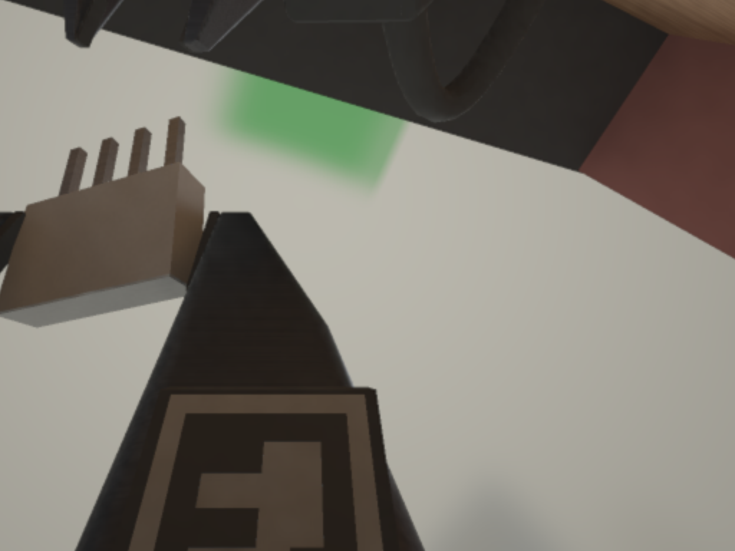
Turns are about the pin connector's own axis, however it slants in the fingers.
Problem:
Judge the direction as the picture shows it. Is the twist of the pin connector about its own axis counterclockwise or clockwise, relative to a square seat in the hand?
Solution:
Counterclockwise
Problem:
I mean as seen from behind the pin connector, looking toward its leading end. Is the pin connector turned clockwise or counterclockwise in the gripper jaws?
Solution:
Counterclockwise
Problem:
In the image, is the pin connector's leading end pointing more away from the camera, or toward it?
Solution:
Away
